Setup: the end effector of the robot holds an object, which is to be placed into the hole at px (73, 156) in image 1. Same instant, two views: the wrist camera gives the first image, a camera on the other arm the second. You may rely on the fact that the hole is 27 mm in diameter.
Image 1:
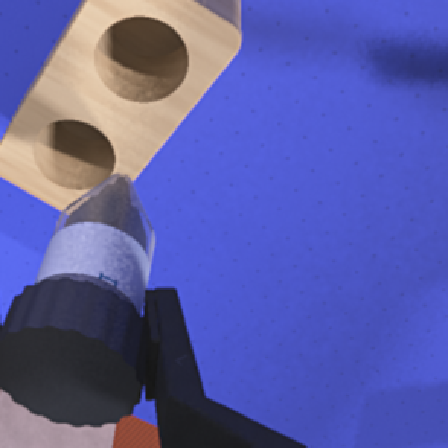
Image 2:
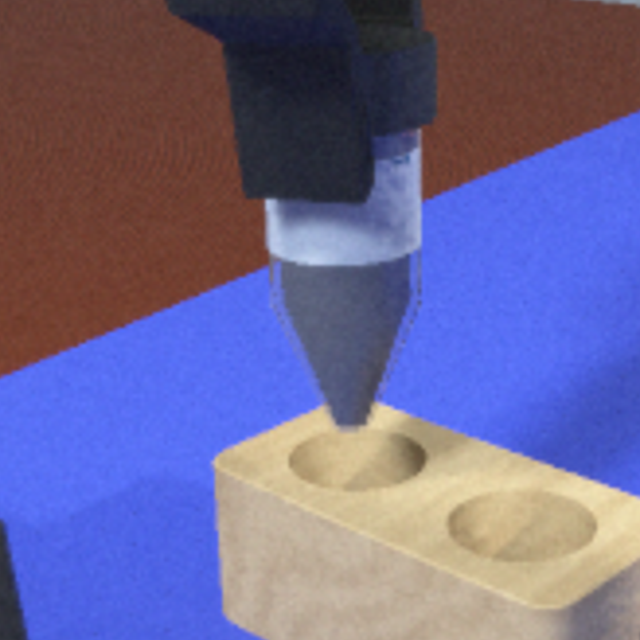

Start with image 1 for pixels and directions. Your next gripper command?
Shift the object 16.0 mm to the left and 7.2 mm away from the viewer. Then push it straight in.
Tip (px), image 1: (120, 181)
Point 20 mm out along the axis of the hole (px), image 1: (60, 193)
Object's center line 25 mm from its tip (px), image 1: (104, 238)
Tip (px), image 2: (351, 425)
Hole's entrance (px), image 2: (357, 458)
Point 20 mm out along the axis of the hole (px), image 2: (355, 364)
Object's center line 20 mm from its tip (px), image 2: (347, 321)
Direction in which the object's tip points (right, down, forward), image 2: [0.04, 0.96, 0.28]
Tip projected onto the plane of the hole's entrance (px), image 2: (352, 501)
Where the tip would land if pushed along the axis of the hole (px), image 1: (127, 152)
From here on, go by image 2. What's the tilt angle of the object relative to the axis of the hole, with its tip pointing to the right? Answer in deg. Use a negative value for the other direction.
1
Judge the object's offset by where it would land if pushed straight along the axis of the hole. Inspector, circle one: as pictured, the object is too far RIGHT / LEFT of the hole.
Left
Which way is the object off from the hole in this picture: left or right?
left
